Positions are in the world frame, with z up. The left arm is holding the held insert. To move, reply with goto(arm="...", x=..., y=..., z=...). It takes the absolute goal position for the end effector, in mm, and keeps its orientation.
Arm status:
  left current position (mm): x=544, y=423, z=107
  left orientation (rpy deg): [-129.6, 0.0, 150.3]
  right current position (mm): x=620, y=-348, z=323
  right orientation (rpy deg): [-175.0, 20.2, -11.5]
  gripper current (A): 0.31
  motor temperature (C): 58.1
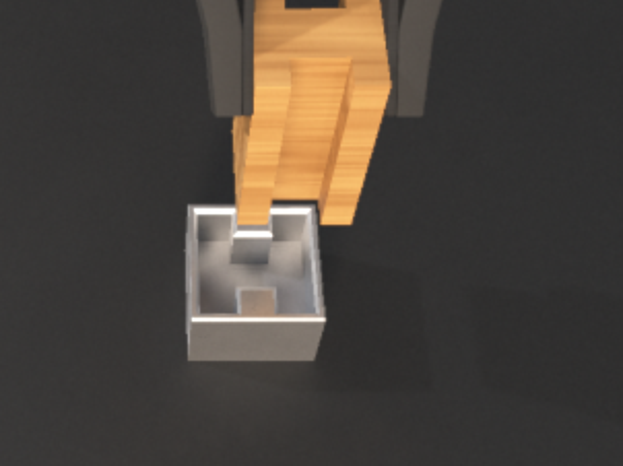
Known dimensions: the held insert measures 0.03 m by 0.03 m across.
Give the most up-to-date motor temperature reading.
58.1 C

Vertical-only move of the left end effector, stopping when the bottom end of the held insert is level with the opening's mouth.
goto(arm="left", x=544, y=423, z=75)

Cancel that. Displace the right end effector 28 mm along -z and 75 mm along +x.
goto(arm="right", x=695, y=-348, z=295)
